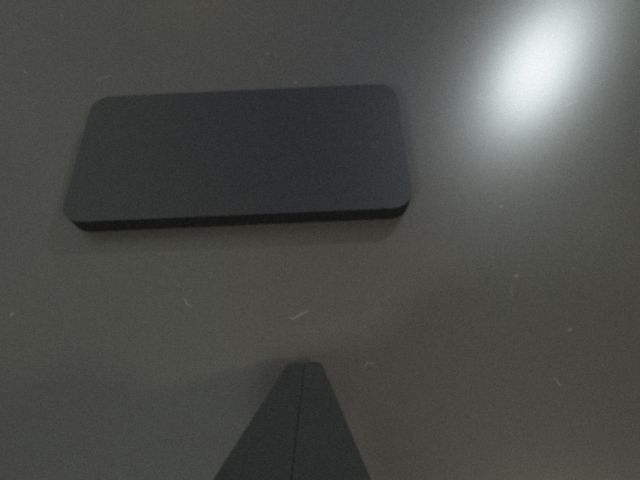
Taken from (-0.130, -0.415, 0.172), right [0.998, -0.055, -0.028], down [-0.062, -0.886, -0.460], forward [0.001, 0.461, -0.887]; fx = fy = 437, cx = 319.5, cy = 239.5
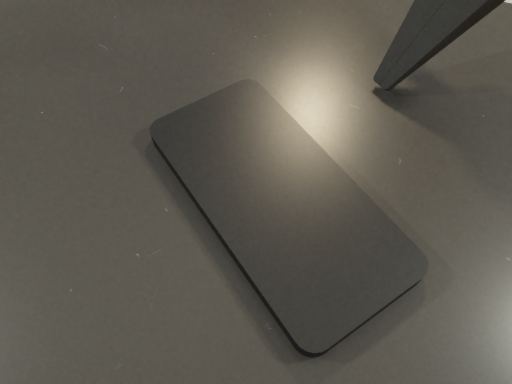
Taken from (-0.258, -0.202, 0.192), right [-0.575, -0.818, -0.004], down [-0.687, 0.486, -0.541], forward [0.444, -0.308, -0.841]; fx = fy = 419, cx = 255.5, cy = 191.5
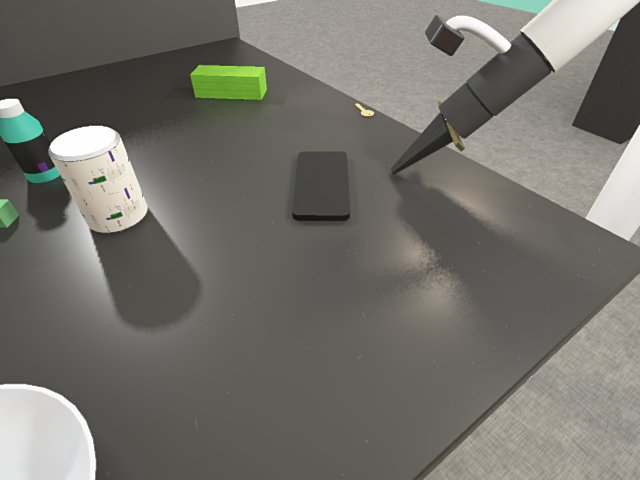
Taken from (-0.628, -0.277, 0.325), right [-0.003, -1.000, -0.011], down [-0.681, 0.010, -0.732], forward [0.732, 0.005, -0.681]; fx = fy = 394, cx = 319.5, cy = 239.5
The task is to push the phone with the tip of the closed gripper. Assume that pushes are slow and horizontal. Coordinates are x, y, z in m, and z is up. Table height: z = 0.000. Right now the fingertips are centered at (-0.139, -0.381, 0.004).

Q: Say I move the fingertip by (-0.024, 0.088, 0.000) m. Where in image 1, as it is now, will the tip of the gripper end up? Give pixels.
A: (245, 179)

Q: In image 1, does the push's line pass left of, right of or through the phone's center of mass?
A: Through it

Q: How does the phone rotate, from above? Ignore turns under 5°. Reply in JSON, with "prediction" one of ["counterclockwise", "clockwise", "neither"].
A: {"prediction": "neither"}
